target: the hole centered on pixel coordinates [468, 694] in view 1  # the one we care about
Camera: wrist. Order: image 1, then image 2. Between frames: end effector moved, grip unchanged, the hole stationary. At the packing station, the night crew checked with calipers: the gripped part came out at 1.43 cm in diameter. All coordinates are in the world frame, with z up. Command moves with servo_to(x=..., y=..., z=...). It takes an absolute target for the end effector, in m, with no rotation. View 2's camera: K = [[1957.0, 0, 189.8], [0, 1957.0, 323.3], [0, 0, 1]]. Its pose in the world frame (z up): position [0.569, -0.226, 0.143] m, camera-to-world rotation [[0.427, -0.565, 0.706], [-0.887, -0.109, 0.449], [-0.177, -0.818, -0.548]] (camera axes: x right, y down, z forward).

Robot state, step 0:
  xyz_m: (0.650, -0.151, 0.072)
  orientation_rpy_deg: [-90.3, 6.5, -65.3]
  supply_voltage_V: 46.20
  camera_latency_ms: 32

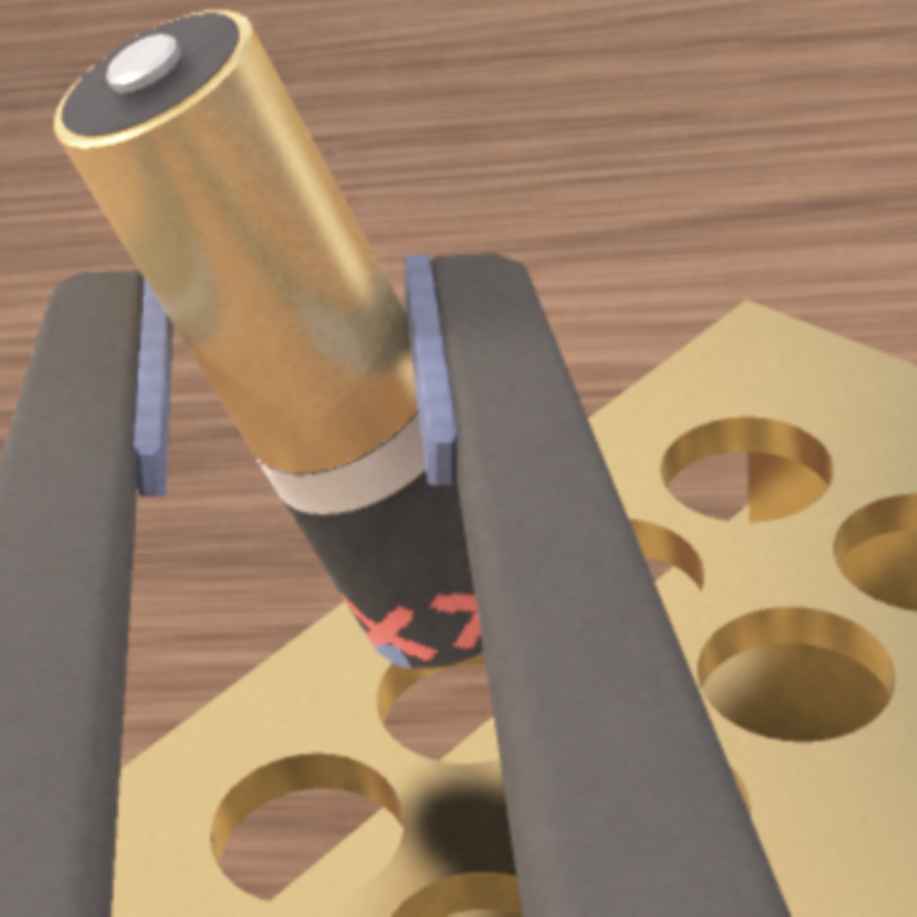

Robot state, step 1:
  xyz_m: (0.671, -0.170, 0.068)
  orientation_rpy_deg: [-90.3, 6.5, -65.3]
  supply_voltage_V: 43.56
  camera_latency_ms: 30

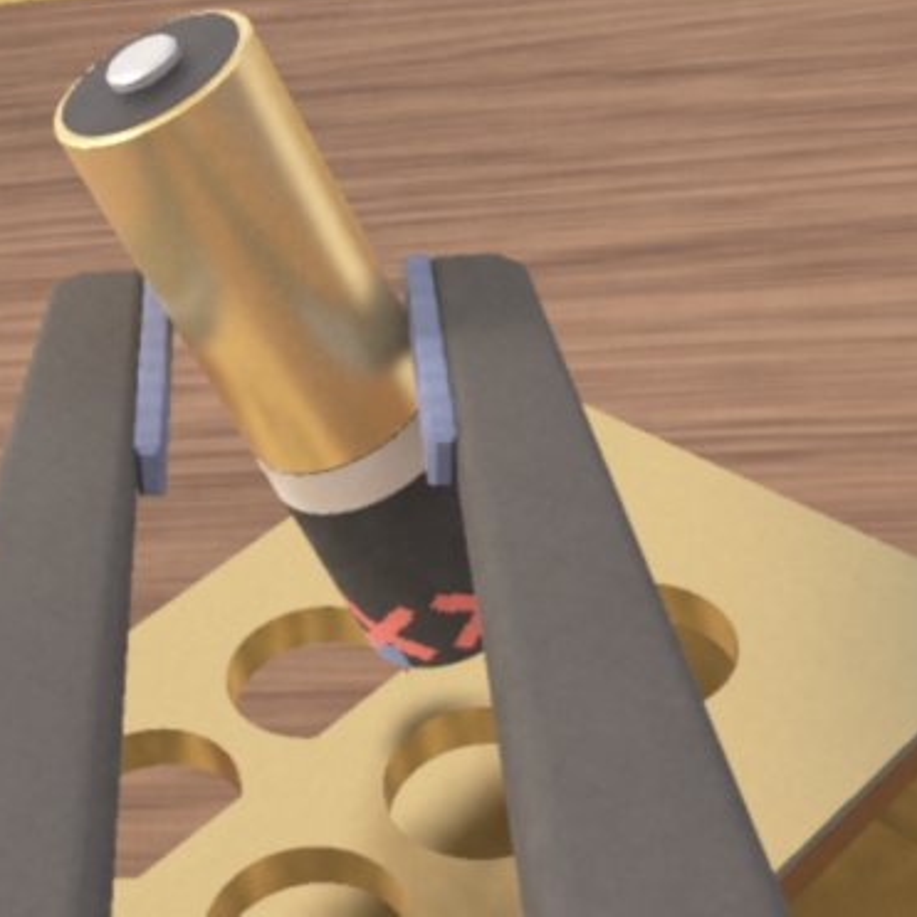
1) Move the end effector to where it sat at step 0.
servo_to(x=0.650, y=-0.151, z=0.072)

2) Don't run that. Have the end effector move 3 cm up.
servo_to(x=0.671, y=-0.170, z=0.098)
